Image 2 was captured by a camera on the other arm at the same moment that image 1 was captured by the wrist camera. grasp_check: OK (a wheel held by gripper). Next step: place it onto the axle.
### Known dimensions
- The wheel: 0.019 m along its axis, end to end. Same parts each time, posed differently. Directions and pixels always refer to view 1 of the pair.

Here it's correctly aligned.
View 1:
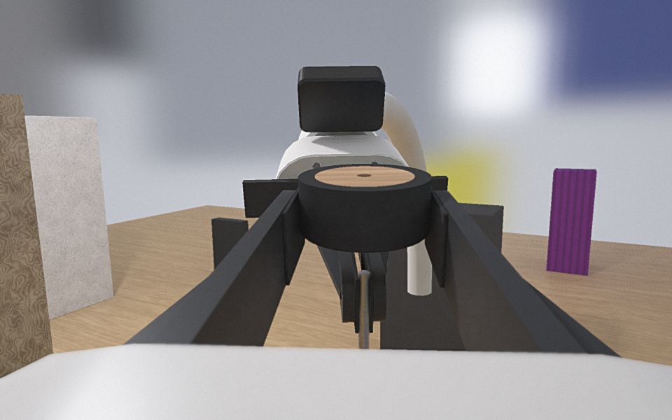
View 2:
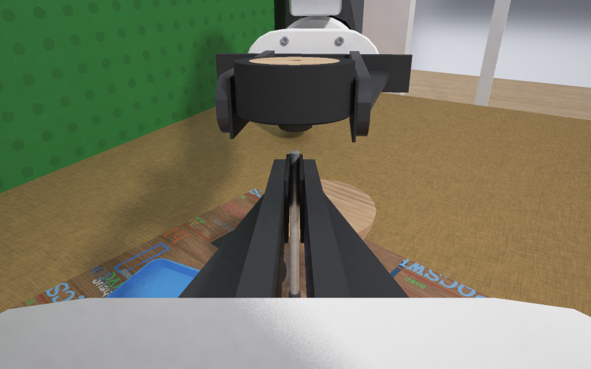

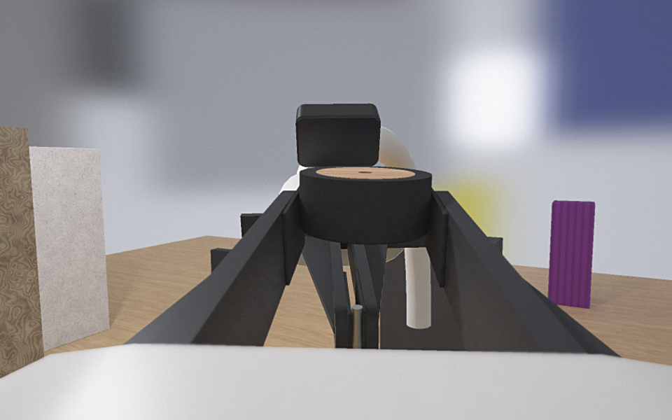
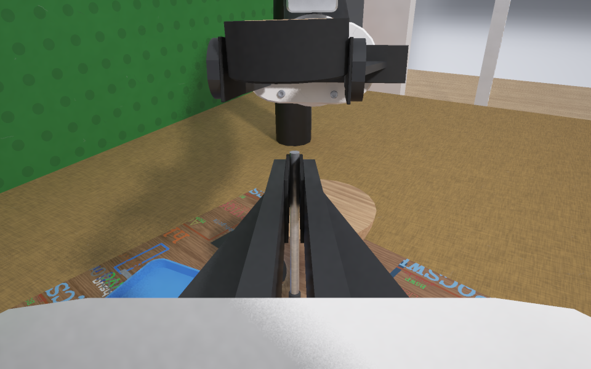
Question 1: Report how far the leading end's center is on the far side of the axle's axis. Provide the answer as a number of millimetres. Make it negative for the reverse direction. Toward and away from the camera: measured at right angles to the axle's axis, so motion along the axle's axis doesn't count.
-1.1

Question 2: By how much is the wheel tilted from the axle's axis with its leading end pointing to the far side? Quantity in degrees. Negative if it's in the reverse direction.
-1

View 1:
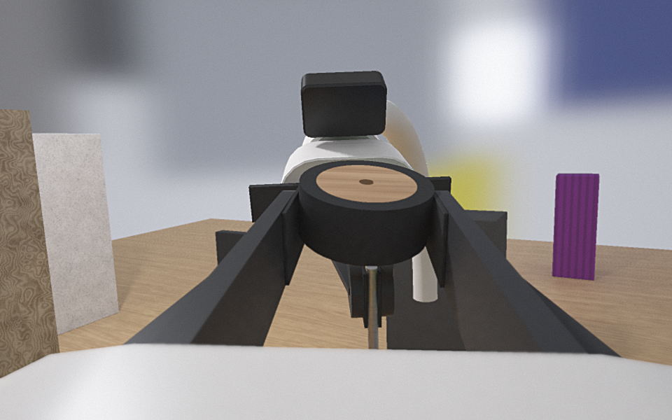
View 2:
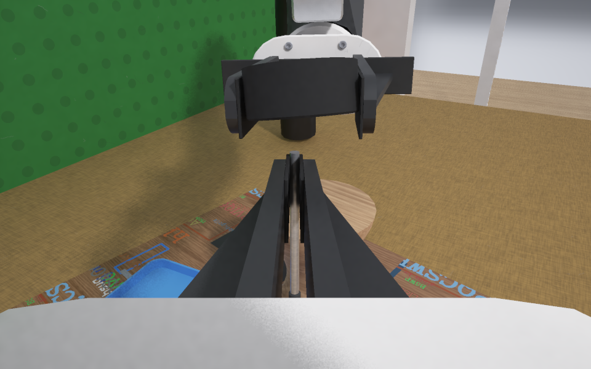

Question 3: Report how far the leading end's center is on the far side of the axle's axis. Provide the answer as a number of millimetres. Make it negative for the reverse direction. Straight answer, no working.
-3.2

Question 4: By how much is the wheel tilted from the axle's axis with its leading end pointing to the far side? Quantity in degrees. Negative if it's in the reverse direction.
10

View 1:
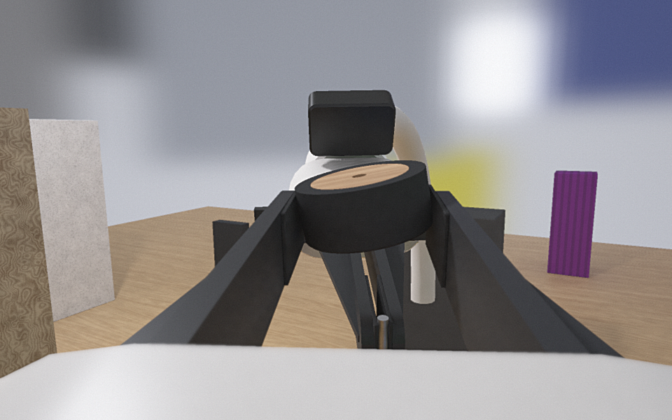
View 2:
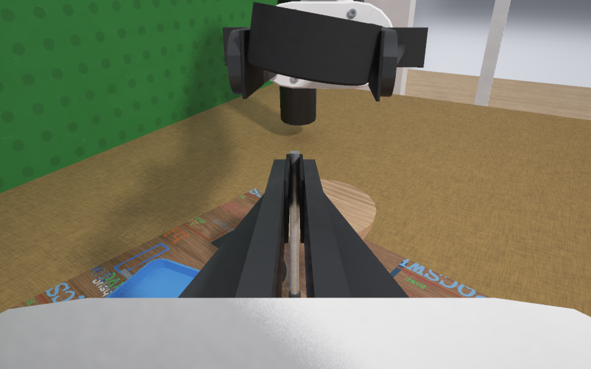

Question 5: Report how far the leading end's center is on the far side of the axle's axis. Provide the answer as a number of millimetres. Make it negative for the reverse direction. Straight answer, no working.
3.6

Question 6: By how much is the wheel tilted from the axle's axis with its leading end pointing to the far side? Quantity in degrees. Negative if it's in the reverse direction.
0

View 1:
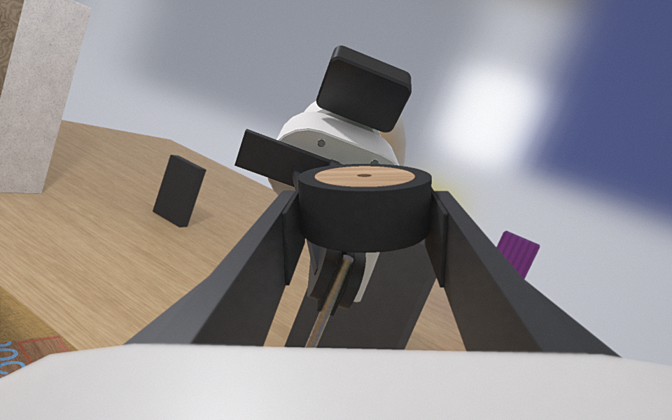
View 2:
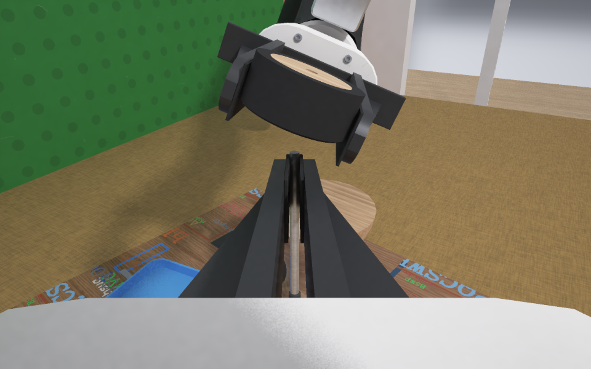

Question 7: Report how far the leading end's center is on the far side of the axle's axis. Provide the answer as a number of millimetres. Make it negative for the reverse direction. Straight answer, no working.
-3.5

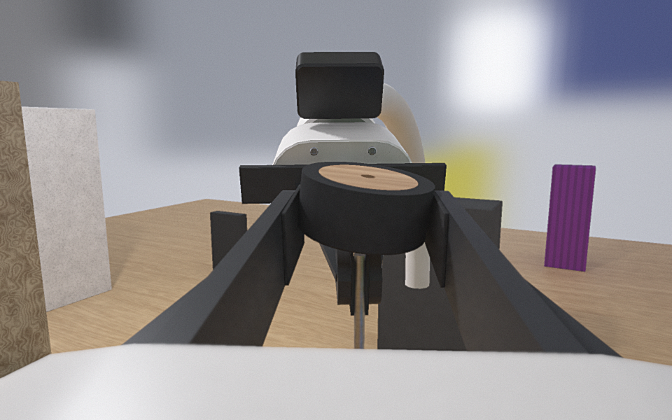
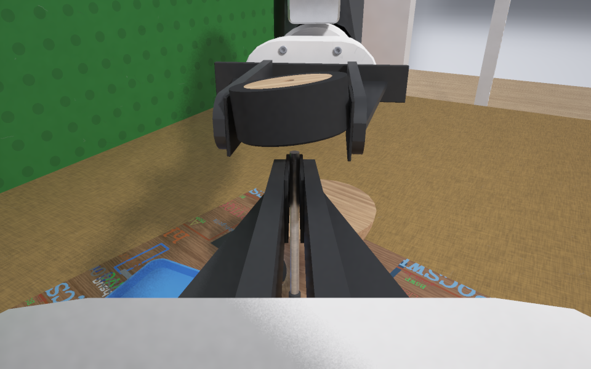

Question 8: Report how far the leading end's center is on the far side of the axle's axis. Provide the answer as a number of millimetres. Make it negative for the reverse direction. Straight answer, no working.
0.1

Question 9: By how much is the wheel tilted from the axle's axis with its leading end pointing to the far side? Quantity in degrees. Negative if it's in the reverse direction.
0
